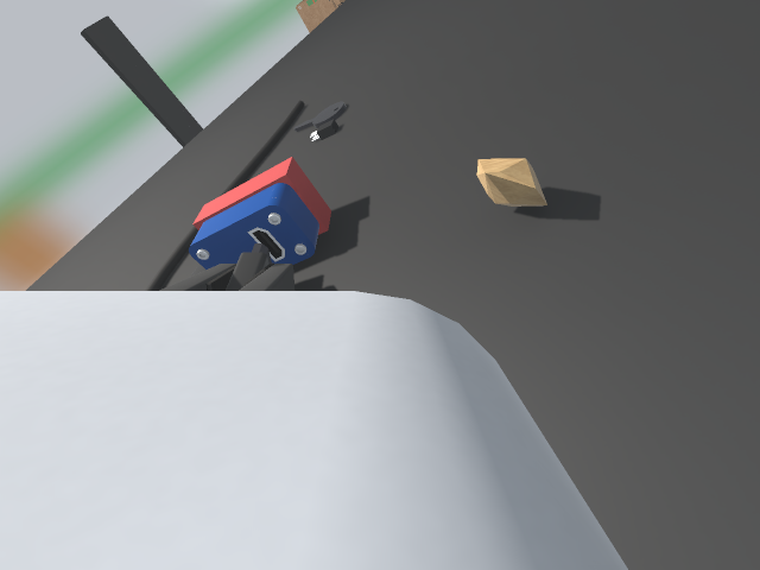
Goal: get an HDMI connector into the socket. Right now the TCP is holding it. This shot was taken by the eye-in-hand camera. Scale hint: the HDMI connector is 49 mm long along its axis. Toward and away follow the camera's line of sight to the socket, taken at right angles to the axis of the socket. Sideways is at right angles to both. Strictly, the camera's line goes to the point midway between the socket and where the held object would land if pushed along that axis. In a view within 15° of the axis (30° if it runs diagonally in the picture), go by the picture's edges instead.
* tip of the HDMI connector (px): (264, 258)
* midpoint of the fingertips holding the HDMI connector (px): (258, 281)
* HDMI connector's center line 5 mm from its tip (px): (261, 266)
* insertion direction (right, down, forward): [0.00, -0.69, 0.73]
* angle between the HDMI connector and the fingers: 27 degrees
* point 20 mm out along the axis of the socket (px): (257, 278)
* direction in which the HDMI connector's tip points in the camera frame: [0.01, -0.68, 0.74]

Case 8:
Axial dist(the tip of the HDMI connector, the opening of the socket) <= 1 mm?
no
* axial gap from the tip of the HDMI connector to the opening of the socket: 9.6 mm
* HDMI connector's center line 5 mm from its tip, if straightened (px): (262, 266)
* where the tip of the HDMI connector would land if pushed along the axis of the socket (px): (270, 242)

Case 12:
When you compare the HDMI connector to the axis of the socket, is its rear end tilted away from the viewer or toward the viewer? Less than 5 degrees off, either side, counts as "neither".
neither

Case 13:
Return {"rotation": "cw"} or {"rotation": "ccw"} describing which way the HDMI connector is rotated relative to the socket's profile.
{"rotation": "cw"}
